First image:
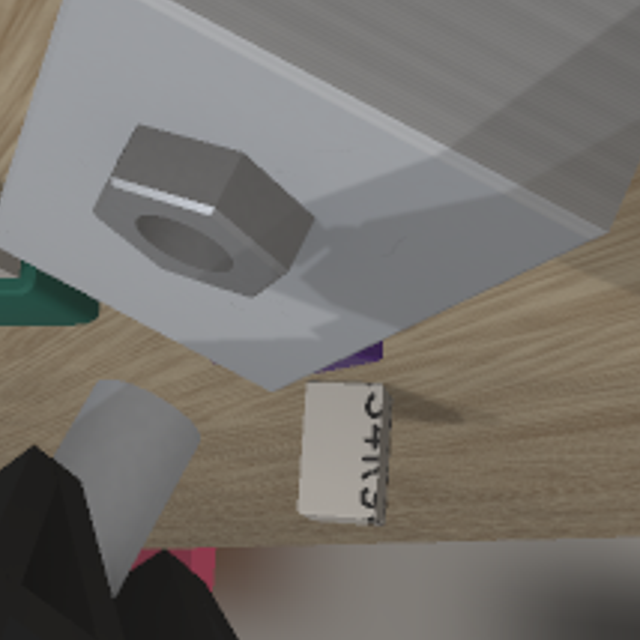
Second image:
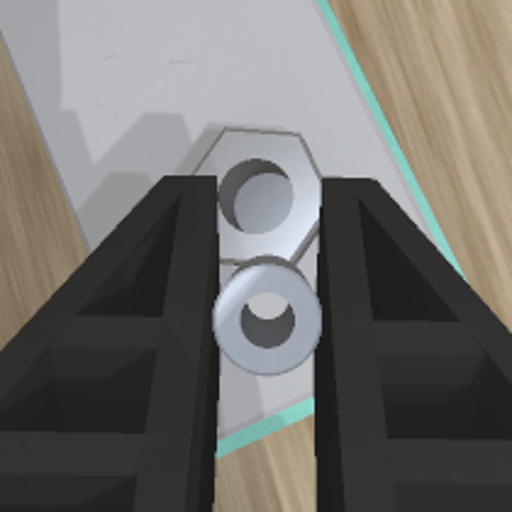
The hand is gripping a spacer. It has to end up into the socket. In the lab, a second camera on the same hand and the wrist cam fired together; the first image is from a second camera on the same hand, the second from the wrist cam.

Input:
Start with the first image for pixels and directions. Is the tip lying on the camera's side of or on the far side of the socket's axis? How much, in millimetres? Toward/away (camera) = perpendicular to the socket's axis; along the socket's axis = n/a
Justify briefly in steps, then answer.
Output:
Tip at [147, 413], socket at [183, 244]
Gap along the axis ≈ 13.0 mm
Pushed straight in, it lands at [246, 215]
Its miss has a component of 52.9 px towards the camera
Scale that way ≈ 5.7 px/mm
Offset = 52.9 / 5.7 = 9.3 mm
Final answer: 9.3 mm to the camera's side

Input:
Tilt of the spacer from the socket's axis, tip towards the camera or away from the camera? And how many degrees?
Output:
7 deg away
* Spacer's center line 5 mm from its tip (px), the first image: [104, 488]
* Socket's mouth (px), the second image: [255, 196]
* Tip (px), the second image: [267, 297]
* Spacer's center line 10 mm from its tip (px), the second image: [267, 307]
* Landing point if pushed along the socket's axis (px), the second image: [283, 298]
